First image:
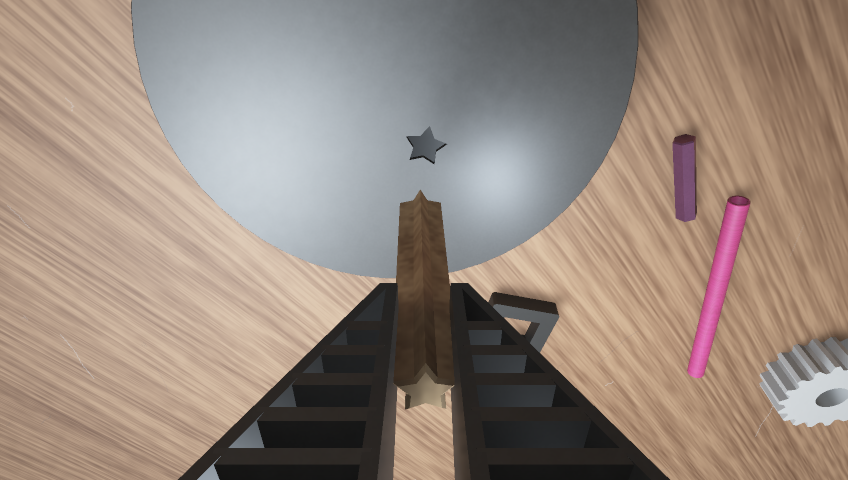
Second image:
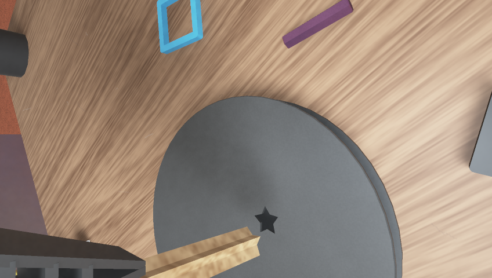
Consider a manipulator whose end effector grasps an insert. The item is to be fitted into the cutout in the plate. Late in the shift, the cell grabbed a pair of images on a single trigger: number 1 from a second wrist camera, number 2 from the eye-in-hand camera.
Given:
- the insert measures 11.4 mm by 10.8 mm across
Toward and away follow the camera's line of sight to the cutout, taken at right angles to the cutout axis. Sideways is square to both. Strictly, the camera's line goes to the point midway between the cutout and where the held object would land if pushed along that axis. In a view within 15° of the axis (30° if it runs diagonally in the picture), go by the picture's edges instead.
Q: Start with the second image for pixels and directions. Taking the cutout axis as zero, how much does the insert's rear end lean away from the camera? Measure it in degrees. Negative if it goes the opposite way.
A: 3.6
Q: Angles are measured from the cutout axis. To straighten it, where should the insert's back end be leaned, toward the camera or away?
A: It should be leaned toward the camera.
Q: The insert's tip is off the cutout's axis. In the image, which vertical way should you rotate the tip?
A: Up
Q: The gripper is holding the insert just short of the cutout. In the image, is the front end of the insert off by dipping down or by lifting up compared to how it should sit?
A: down
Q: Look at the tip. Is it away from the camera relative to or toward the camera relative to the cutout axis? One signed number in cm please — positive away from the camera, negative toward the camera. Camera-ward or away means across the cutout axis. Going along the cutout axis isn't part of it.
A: -0.61
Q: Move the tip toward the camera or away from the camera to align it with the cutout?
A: away
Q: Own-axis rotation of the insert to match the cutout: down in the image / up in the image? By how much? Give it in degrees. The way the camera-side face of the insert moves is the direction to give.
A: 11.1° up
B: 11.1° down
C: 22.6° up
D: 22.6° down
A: B
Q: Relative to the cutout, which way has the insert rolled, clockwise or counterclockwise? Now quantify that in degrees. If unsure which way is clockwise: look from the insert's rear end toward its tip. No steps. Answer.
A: counterclockwise, 11.1°
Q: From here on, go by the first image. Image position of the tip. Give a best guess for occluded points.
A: [420, 207]
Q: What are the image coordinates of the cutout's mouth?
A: [425, 146]
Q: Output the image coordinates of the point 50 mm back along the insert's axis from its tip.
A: [423, 325]
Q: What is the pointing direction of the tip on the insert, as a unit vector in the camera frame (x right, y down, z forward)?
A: [-0.02, -0.51, 0.86]
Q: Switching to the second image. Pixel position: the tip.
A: [251, 242]
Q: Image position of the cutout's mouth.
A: [266, 220]
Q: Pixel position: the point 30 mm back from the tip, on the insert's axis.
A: [187, 266]
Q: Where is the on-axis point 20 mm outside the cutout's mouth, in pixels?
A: [240, 232]
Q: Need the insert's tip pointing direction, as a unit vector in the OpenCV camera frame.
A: [0.67, 0.02, 0.75]
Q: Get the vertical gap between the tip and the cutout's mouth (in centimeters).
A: 2.30 cm
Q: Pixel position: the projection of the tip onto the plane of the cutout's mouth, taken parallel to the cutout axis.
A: [281, 226]
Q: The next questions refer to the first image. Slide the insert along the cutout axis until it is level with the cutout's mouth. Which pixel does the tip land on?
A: [421, 169]
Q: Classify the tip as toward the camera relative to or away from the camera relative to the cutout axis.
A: away
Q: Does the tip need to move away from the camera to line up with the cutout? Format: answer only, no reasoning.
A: no
